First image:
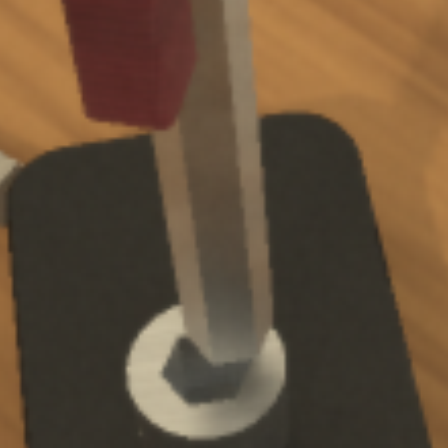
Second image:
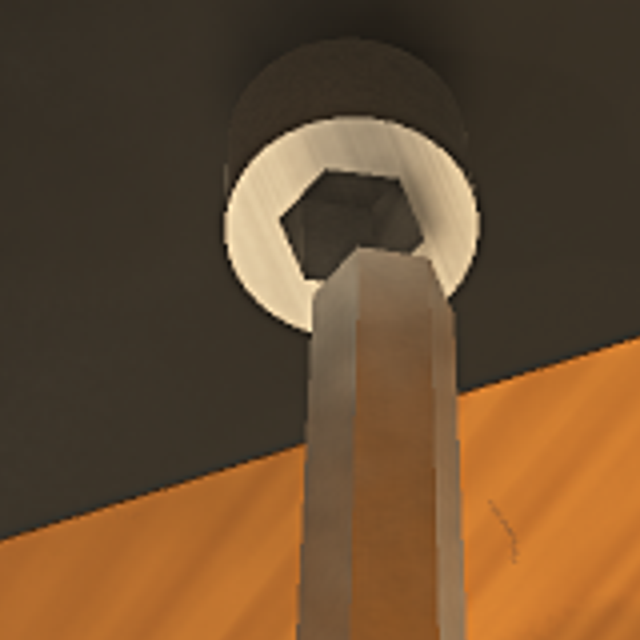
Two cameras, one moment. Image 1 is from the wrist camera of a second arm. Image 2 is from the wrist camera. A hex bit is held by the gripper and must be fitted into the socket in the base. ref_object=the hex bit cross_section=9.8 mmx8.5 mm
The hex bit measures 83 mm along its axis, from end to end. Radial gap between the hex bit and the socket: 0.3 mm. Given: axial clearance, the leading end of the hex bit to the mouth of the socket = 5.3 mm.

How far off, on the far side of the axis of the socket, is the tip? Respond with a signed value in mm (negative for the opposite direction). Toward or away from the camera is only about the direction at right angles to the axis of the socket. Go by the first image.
1.1

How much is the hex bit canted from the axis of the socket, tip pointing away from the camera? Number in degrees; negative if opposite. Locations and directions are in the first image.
3

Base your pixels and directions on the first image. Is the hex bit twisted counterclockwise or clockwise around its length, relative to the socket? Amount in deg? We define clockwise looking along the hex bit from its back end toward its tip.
0°
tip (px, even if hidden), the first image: (230, 330)
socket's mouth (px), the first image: (206, 367)
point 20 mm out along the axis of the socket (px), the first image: (191, 267)
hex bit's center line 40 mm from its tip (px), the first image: (203, 114)
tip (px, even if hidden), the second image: (383, 300)
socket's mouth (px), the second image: (351, 229)
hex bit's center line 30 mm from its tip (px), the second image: (382, 568)
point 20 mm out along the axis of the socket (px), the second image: (361, 384)
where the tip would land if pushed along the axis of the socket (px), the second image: (380, 261)
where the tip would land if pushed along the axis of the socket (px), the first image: (233, 354)
